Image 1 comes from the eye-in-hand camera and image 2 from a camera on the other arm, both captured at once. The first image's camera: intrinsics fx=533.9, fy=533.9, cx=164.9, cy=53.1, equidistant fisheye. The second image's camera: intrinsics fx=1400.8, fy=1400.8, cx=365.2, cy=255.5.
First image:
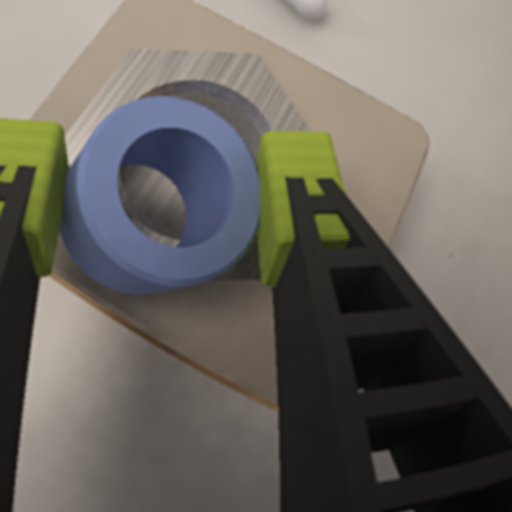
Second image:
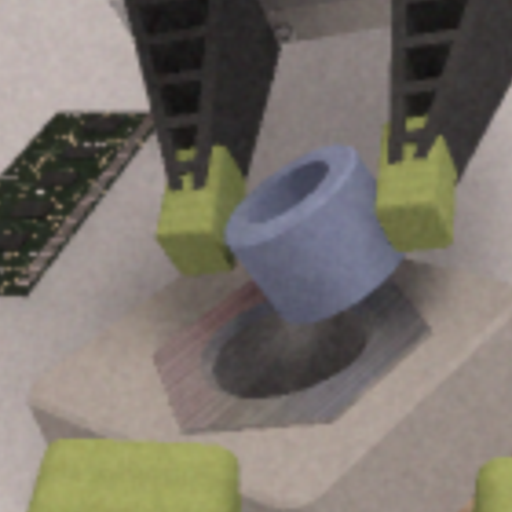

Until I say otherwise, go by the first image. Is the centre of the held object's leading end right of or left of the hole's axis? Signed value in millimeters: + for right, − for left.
-9

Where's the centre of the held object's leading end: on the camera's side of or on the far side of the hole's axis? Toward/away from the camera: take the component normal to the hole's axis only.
camera's side

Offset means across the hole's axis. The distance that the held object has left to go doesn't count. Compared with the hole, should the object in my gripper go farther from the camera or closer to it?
It should go farther from the camera.

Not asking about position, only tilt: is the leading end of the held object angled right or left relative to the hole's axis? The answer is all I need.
left

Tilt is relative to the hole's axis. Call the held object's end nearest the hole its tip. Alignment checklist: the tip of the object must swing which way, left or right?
right

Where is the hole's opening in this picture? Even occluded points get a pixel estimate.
[194, 156]

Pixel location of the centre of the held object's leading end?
[138, 213]

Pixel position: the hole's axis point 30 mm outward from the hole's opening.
[209, 84]

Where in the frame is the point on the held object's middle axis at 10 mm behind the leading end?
[158, 199]

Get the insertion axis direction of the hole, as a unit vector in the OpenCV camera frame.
[-0.02, 0.49, 0.87]

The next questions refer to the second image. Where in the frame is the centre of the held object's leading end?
[345, 271]

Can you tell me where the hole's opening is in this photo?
[286, 341]

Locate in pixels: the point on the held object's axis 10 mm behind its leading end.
[313, 228]

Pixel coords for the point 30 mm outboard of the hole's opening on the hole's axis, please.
[237, 191]

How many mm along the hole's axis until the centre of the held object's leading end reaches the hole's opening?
5 mm

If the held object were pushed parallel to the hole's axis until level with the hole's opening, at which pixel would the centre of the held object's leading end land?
[352, 297]

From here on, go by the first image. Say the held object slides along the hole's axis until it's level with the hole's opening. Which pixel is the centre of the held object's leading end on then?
[139, 219]

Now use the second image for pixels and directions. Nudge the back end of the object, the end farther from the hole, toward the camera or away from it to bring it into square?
Toward the camera

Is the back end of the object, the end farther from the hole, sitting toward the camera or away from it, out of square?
Away from it
